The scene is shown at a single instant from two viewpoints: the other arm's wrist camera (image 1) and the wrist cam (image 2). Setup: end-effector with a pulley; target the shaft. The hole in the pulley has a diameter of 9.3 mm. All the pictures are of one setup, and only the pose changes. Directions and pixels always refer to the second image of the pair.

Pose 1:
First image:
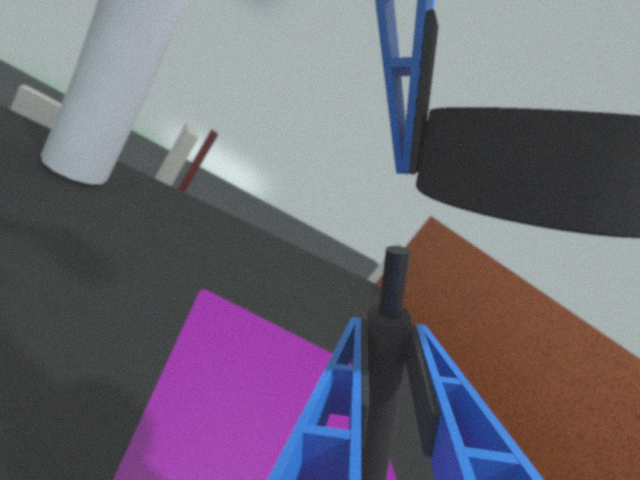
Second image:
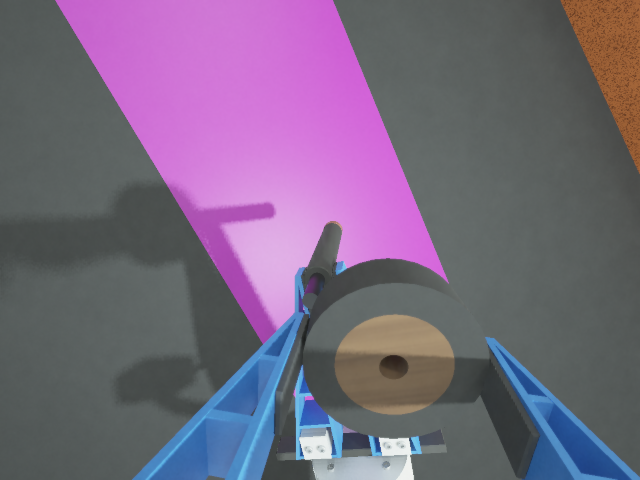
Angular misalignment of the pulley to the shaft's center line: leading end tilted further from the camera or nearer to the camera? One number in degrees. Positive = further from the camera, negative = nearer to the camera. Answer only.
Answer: 0
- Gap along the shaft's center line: 19 mm

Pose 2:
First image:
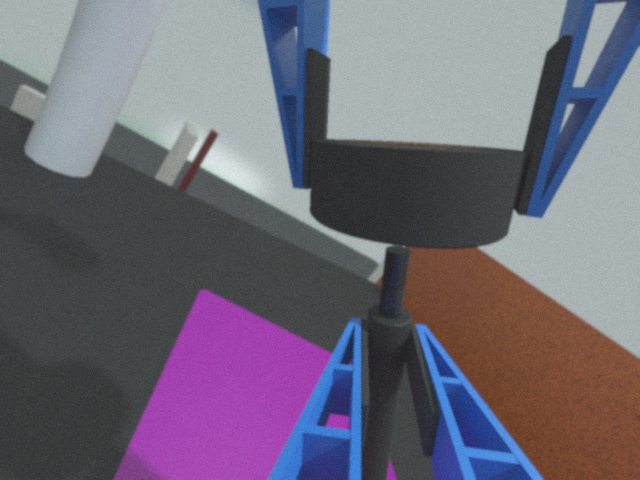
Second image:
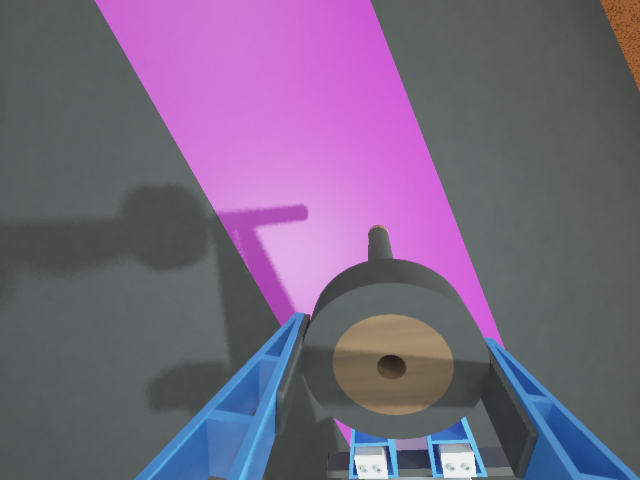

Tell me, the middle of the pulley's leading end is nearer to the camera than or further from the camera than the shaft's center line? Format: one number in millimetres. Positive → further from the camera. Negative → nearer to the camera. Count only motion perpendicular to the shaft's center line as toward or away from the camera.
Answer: 0

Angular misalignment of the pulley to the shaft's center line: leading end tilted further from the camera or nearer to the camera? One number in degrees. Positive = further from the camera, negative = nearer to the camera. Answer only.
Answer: 0
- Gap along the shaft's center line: 11 mm
